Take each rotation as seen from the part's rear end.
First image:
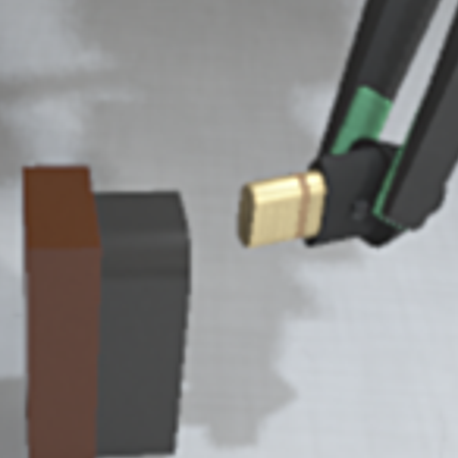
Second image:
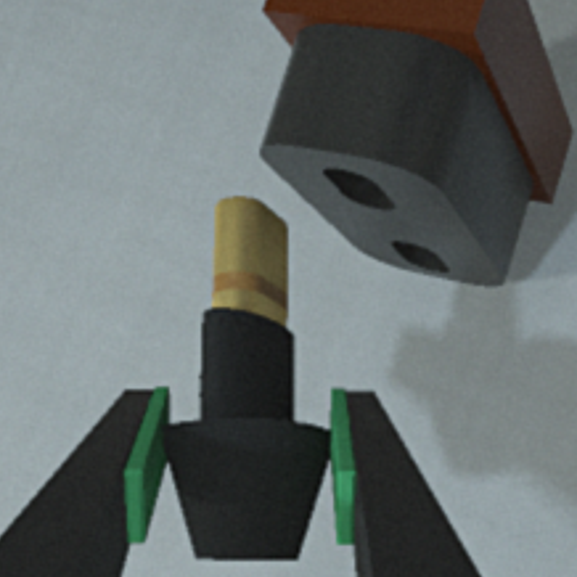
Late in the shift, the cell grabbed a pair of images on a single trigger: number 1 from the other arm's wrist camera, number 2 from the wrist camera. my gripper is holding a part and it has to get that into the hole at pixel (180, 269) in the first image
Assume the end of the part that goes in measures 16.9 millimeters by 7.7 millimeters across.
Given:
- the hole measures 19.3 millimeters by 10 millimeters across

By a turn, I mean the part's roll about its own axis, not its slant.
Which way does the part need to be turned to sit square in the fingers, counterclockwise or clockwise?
Clockwise
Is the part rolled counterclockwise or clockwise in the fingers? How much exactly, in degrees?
Counterclockwise, 22 degrees
